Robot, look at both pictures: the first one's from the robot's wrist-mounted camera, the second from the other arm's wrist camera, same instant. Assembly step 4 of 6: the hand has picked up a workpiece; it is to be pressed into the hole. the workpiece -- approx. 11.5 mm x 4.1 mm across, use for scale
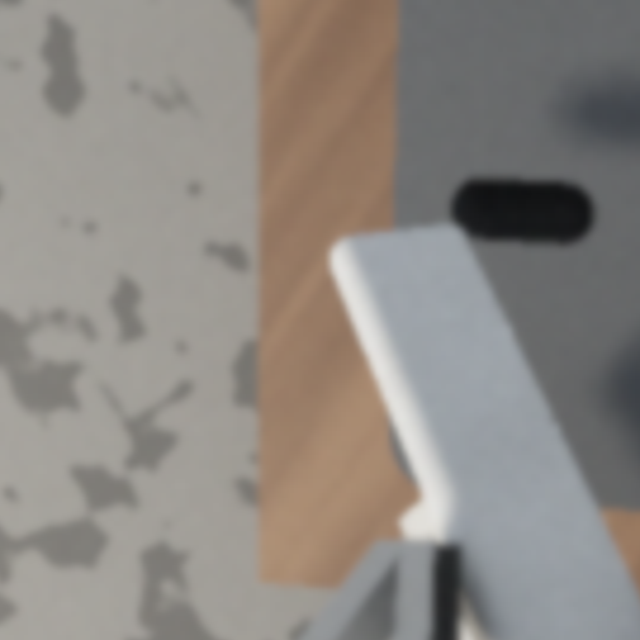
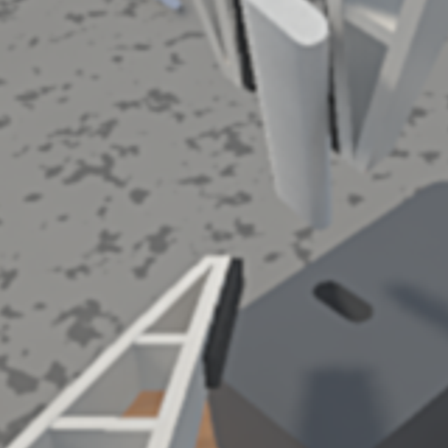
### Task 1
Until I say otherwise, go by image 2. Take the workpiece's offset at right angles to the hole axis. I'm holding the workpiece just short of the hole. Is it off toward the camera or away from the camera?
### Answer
It's off away from the camera.
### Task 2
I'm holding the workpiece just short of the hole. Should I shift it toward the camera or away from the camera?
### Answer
I should shift it toward the camera.
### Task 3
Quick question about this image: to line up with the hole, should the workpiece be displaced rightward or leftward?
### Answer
It should be displaced rightward.
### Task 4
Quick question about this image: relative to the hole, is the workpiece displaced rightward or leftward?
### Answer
It's displaced leftward.
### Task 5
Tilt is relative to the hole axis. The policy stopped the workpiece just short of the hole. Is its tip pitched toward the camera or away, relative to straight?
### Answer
Its tip is pitched away from the camera.
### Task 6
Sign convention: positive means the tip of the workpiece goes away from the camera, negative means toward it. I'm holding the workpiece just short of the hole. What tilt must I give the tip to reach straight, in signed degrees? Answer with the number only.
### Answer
-34
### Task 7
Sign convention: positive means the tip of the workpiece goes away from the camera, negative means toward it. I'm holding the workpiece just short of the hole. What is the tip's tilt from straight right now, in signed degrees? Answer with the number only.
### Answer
34
